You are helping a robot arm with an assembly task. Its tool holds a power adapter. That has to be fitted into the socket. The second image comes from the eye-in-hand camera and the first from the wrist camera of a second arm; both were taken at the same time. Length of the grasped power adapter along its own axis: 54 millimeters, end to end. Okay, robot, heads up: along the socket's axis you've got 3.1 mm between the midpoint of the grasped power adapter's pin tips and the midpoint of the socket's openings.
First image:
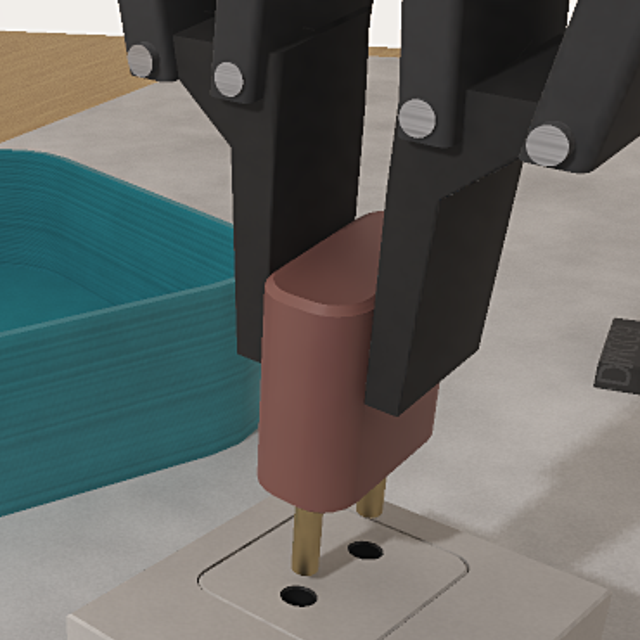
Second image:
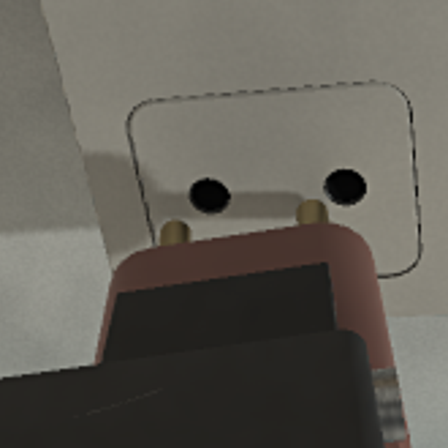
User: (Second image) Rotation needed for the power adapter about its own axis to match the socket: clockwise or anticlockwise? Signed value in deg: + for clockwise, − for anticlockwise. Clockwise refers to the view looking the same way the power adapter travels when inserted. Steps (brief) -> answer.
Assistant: Across its tip, its midline runs from [161, 234] to [326, 209]
Matched to the socket, that would run from [160, 232] to [327, 210]
So it's rolled about 1° anticlockwise
Answer: 1
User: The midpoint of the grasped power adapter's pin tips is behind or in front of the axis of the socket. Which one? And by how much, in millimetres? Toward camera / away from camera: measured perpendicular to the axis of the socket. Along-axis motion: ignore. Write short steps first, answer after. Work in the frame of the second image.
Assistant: The second image: tip at [243, 221], socket at [276, 192]
The first image: tip at [337, 540], socket at [333, 572]
Let g be the gap along the axis, d the offset away from the second image's camera, and s the offset to the right in the second image
s ≈ -3.6 mm
In the second image it looks 4.9 mm out along the axis: 0.53 g + 0.85 d + 0.02 s = 4.9
In the first image it looks 5.5 mm out along the axis: 0.84 g + 0.42 d - 0.36 s = 5.5
Solving: g = 3.0 mm, d = 4.0 mm
Answer: 4.0 mm behind
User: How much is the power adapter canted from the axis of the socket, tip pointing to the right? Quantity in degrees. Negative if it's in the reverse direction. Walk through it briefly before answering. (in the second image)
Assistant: Tip at [243, 221]
10 mm back along its center line: [243, 257]
If it were straight, that would be at [233, 263]
The difference has a component of 8.3 px to the right
At about 7.67 px/mm, that's 8.3 / 7.67 = 1.1 mm
Its tail end leans asin(1.1 / 10) = 6° that way, so its tip points to the left
Answer: -6
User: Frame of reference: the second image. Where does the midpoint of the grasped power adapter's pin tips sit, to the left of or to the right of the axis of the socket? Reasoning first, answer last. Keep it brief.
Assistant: Tip at [243, 221], socket at [276, 192]
Gap along the axis ≈ 3.1 mm
Pushed straight in, it lands at [246, 209]
Its miss has a component of 25.8 px to the left
Scale that way ≈ 7.19 px/mm
Offset = 25.8 / 7.19 = 3.6 mm
Answer: Left
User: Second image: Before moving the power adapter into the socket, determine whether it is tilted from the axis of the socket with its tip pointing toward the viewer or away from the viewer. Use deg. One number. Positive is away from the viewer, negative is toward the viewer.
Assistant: 7
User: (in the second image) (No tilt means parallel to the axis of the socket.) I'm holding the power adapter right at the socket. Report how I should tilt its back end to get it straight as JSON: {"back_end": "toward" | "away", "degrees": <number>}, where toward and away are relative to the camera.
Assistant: {"back_end": "away", "degrees": 7}
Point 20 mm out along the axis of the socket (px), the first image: [343, 467]
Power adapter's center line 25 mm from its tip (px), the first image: [349, 419]
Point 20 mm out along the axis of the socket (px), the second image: [259, 277]
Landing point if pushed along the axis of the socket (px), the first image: [335, 555]
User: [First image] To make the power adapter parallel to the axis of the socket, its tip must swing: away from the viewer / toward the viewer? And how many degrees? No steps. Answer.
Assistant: 9 deg toward
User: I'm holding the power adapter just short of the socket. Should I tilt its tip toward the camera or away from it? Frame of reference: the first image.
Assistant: Toward the camera.
